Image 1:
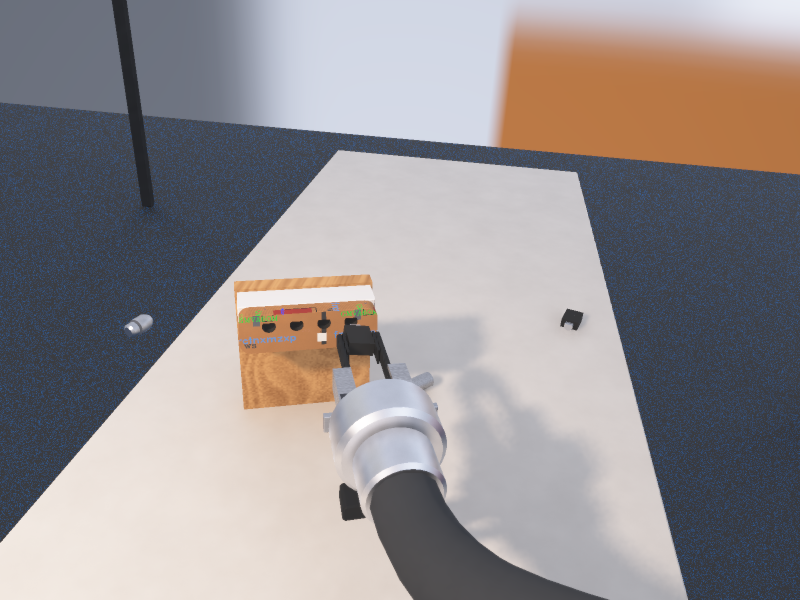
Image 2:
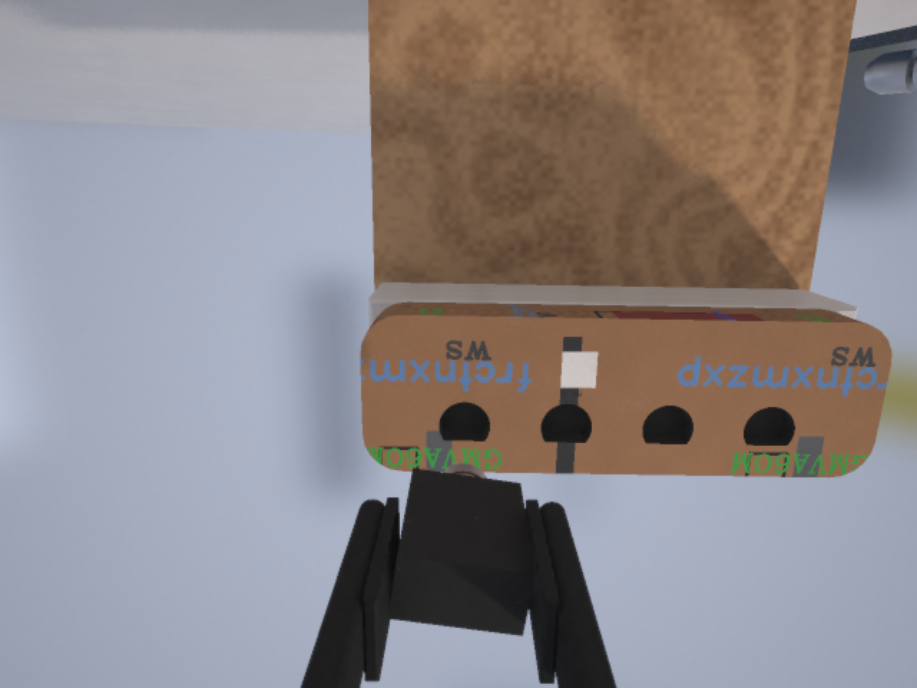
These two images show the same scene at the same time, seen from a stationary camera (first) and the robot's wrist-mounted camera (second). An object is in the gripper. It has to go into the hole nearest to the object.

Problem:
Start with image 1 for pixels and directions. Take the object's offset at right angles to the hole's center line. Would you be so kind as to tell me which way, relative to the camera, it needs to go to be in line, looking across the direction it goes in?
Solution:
Away from the camera
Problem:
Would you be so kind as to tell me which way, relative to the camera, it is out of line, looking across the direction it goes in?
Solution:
Toward the camera
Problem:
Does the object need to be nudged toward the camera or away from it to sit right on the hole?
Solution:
Away from it
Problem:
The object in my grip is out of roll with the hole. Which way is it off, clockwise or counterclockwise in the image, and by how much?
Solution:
Clockwise, by 7.8°.
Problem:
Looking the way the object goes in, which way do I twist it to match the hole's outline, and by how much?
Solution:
Counterclockwise, 7.8°
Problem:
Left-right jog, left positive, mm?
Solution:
2 mm
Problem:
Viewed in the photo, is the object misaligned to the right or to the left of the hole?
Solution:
Right
